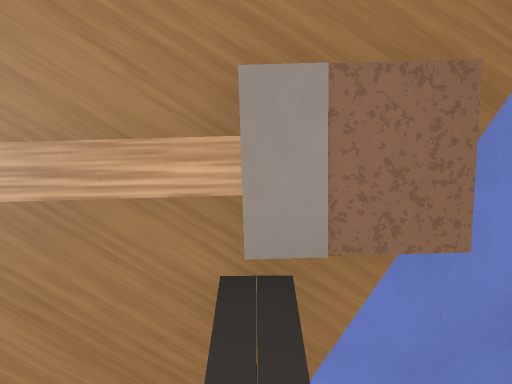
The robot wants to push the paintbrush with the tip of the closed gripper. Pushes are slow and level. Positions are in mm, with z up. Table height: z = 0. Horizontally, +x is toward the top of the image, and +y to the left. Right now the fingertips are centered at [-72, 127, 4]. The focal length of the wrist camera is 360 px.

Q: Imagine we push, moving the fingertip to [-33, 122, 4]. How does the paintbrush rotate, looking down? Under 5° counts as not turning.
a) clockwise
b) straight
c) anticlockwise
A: b

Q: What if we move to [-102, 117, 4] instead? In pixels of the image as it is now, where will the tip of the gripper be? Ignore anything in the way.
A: [284, 377]

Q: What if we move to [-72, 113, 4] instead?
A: [297, 299]
